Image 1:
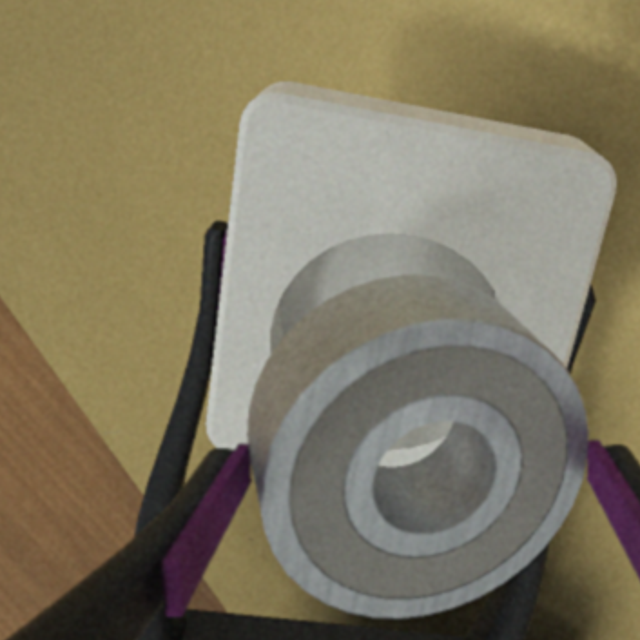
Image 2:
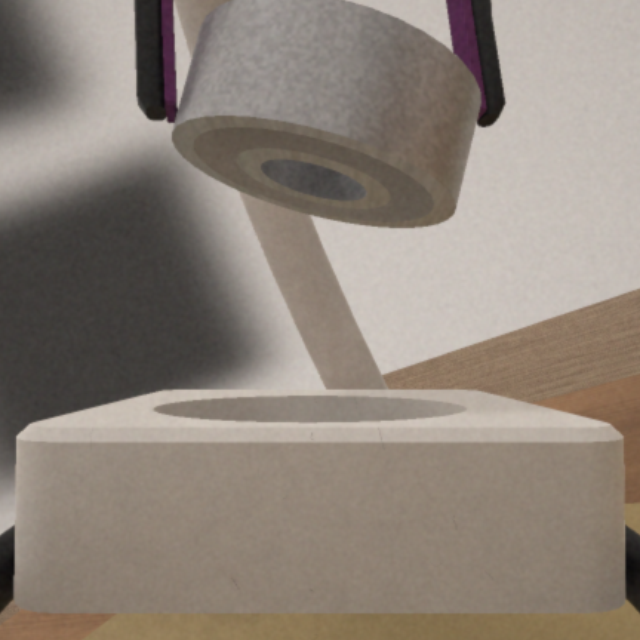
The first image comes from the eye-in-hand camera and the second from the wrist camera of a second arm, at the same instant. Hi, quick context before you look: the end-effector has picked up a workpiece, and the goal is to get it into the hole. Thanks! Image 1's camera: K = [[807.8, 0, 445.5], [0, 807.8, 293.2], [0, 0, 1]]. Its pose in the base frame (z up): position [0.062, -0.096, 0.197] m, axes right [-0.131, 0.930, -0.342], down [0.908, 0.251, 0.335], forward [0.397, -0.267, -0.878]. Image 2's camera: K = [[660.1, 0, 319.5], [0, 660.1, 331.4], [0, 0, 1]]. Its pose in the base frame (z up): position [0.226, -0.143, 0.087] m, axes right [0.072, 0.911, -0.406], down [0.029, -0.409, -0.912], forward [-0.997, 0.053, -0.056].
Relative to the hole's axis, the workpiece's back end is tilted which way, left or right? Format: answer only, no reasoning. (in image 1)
right

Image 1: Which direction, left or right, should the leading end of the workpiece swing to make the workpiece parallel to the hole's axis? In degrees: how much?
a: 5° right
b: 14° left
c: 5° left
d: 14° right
d

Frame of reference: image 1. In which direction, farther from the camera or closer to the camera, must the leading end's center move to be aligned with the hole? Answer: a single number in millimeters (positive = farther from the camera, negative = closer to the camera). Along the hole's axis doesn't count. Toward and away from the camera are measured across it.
4.3
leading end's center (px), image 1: [401, 416]
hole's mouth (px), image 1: [390, 347]
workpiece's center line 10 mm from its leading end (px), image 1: [421, 452]
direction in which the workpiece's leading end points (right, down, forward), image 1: [-0.32, -0.35, 0.88]
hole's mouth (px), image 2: [310, 406]
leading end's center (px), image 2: [313, 181]
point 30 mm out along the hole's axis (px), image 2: [310, 198]
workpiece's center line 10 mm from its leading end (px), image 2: [329, 118]
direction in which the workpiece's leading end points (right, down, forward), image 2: [-0.24, 0.97, -0.07]
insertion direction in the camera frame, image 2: [0.00, 1.00, -0.03]
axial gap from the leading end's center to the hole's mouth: 33.6 mm
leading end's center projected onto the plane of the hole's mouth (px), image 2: [313, 403]
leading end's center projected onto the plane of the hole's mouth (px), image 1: [396, 325]

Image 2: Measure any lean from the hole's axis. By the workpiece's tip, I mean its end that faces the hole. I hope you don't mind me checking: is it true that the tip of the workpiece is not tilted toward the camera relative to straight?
No

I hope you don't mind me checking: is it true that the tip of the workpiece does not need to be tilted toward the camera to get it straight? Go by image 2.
Yes
